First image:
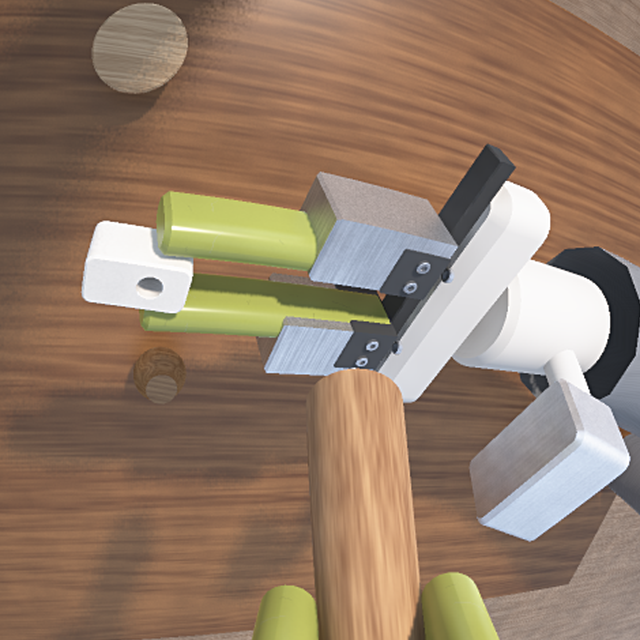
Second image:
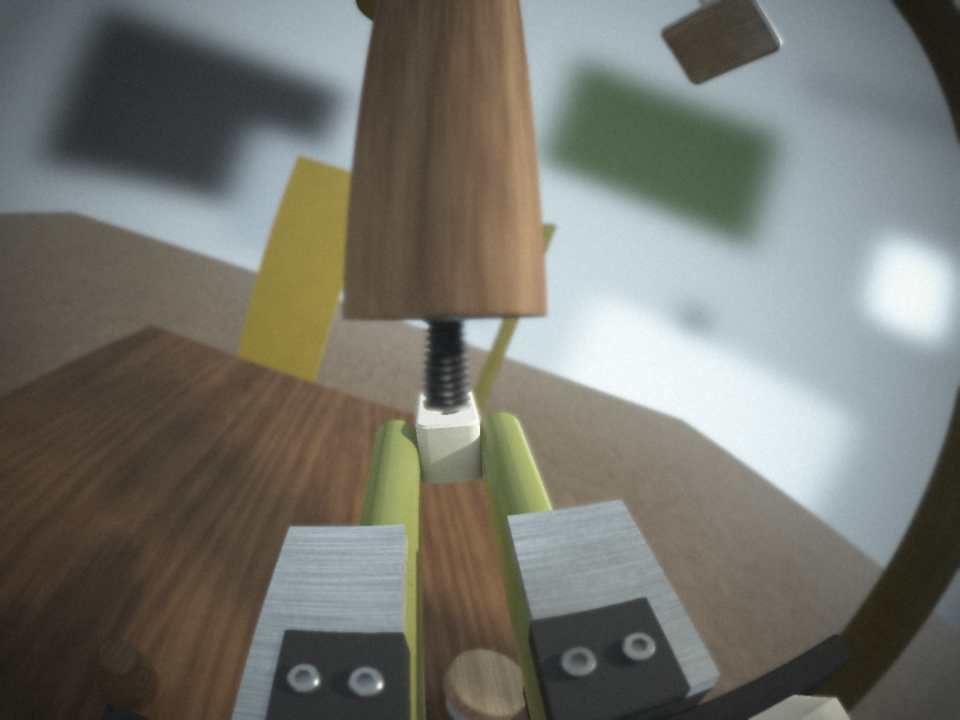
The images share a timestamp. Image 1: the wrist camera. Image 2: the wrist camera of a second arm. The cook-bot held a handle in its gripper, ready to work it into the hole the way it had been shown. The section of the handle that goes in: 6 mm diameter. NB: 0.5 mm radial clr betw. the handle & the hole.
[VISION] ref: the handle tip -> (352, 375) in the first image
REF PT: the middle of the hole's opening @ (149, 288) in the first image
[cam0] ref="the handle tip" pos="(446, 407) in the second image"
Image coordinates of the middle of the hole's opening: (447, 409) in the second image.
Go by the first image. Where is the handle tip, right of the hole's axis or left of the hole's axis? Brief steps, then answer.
Tip at (352, 375), hole at (149, 288)
Gap along the axis ≈ 20.5 mm
Pushed straight in, it lands at (340, 323)
Its miss has a component of 190.2 px right
Scale that way ≈ 3.69 px/mm
Offset = 190.2 / 3.69 = 51.5 mm
Answer: right
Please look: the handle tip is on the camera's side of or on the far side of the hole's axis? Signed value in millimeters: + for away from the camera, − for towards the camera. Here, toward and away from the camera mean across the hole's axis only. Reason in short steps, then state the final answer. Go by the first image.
The first image: tip at (352, 375), hole at (149, 288)
The second image: tip at (446, 407), hole at (447, 409)
Let g be the gap along the axis, d the offset away from the first image's camera, and s the offset to the right in the first image
s ≈ 51.6 mm
In the first image it looks 16.7 mm out along the axis: 0.64 g + 0.74 d - 0.2 s = 16.7
In the second image it looks 0.3 mm out along the axis: 0.94 g - 0.12 d - 0.32 s = 0.3
Solving: g = 20.3 mm, d = 19.0 mm
Answer: 19.0
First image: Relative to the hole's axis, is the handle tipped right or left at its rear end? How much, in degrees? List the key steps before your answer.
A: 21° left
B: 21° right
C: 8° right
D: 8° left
Tip at (352, 375)
50 mm back along its center line: (363, 538)
If it were straight, that would be at (392, 547)
The difference has a component of 30.7 px left
At about 4.57 px/mm, that's 30.7 / 4.57 = 6.7 mm
Its rear end leans asin(6.7 / 50) = 8° that way, so its tip points right
Answer: D
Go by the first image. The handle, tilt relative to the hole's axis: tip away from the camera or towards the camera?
away
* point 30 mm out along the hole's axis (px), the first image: (140, 373)
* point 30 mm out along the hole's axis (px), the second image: (439, 294)
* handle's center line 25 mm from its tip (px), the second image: (444, 203)
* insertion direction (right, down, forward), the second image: [0.05, 0.97, 0.24]
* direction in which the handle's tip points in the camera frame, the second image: [0.01, 1.00, 0.07]
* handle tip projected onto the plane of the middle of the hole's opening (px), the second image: (458, 541)
